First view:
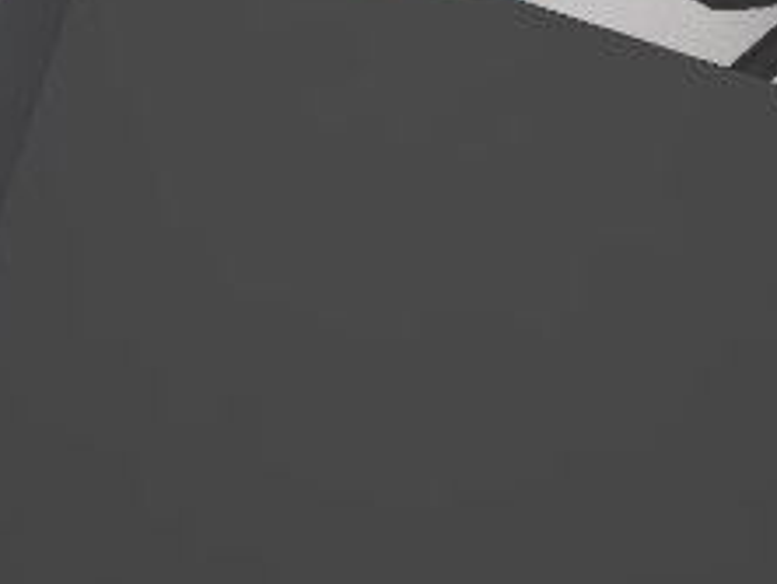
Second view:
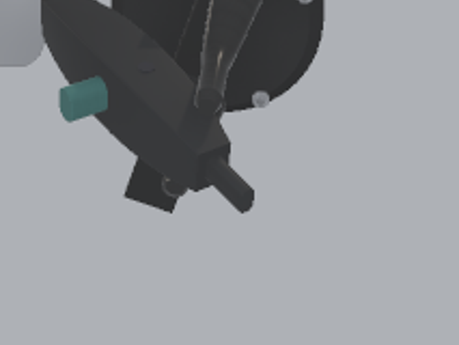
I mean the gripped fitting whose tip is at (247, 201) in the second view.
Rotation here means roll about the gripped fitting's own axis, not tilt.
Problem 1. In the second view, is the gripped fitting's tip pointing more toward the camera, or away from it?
toward
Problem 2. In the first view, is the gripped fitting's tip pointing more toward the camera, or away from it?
away
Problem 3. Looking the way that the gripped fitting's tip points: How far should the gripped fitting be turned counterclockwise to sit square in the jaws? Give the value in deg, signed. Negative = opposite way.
18
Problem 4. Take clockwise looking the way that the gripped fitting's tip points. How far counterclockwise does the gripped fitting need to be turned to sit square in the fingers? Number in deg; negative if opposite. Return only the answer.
18
